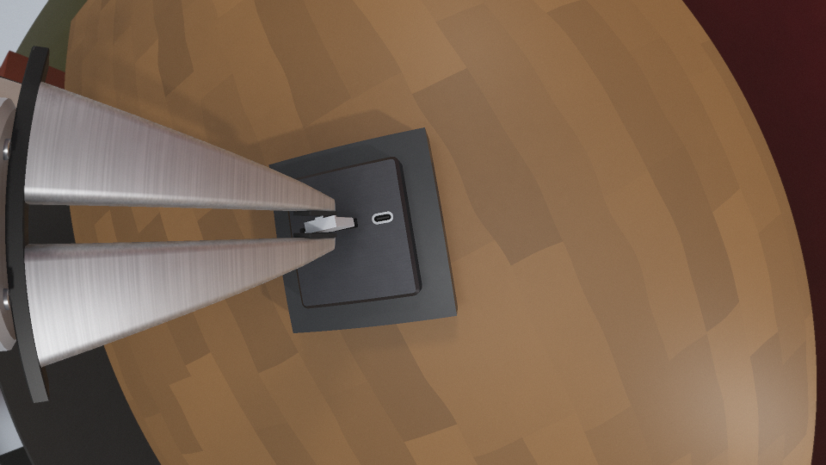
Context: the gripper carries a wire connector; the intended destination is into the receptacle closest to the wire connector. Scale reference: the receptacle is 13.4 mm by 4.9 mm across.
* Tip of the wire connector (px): [341, 224]
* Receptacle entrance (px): [345, 224]
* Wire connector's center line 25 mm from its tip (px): [322, 224]
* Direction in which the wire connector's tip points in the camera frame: [0.15, 0.00, 0.99]
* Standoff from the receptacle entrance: 8.2 mm
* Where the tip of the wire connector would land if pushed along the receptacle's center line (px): [347, 225]
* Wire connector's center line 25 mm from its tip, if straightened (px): [322, 222]
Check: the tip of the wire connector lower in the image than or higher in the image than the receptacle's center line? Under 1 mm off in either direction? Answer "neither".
neither
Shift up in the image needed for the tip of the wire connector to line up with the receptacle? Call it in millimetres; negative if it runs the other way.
+0.2
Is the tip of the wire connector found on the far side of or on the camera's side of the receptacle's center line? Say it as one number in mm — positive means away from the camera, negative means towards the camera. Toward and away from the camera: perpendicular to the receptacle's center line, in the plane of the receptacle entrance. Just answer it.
-1.0
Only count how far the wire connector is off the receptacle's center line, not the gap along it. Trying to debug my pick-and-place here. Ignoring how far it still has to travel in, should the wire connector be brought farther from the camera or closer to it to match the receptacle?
Farther
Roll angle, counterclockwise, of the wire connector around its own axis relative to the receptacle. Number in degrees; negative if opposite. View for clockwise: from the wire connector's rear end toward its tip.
+3
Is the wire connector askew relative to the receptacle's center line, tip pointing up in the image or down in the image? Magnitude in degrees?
Up, 2°
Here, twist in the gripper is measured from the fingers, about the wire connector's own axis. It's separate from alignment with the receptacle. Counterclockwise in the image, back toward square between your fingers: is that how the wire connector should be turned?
No
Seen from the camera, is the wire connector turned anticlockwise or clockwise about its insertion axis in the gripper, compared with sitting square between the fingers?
Anticlockwise
